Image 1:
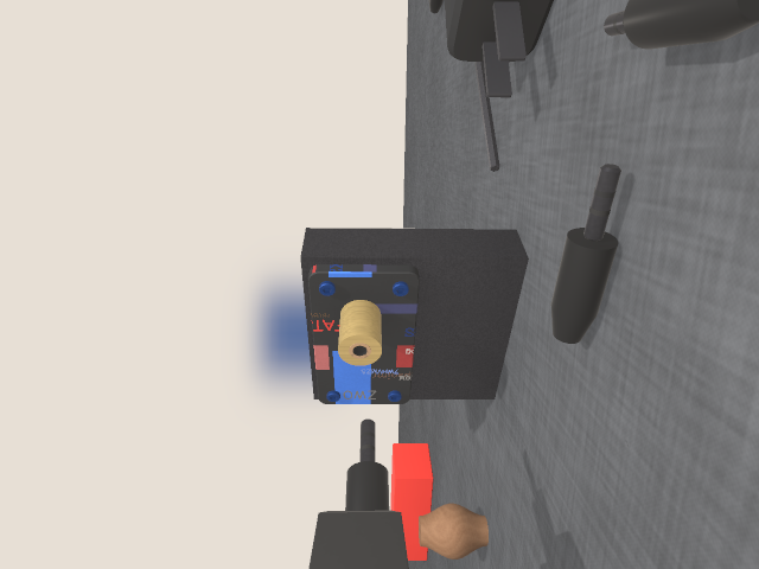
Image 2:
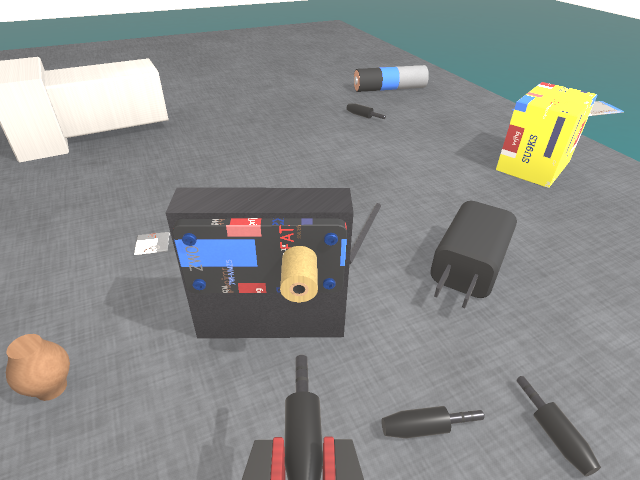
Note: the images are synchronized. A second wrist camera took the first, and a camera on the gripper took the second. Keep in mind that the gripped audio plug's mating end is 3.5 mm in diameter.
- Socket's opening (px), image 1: [359, 350]
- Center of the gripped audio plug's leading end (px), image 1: [368, 422]
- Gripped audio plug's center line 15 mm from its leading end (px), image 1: [367, 477]
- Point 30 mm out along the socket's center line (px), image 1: [358, 442]
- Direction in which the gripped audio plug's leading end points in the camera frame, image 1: [-0.01, -0.60, 0.80]
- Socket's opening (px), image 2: [299, 289]
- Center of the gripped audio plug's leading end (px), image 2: [301, 357]
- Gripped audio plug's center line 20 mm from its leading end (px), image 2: [302, 422]
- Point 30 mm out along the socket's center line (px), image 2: [297, 366]
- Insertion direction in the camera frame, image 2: [-0.02, -0.63, 0.78]
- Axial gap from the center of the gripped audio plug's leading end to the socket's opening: 25.0 mm
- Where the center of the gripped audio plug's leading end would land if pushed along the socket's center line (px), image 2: [302, 294]
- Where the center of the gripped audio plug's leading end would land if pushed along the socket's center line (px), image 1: [368, 348]
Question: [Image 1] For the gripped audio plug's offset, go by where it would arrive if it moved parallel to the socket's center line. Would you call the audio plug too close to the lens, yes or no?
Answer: Yes
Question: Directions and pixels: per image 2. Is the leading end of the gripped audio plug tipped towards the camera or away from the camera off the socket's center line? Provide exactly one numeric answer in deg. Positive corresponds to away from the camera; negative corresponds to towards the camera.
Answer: 0
